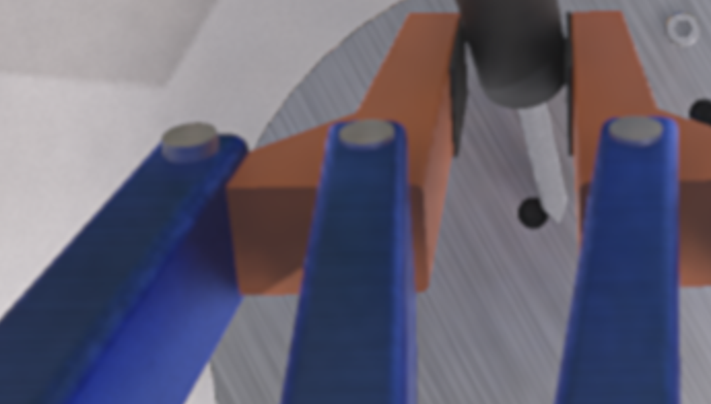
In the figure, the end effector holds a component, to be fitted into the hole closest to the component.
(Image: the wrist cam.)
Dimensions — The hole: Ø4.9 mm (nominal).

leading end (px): [558, 220]
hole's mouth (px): [533, 213]
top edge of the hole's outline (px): [533, 196]
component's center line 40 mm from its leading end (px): [520, 57]

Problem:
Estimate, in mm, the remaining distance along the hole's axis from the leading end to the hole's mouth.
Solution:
Hard to tell from nearly end-on: about 0 to 5 mm. A look from the side would settle it.
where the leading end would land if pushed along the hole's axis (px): [558, 219]
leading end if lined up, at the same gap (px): [533, 214]

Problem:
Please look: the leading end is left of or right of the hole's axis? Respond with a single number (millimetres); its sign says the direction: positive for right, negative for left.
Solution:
4

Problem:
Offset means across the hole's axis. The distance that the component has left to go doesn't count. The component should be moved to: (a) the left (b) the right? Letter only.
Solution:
a

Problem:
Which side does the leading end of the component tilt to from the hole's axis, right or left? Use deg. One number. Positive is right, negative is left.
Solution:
7

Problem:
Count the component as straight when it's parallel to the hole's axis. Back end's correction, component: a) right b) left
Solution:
a

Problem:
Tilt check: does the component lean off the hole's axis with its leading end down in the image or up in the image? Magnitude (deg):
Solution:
down, 33°

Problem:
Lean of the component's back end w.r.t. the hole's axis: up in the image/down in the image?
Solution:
up

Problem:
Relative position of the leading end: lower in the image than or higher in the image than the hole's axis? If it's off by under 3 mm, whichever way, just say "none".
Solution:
none

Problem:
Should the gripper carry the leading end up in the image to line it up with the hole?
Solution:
yes
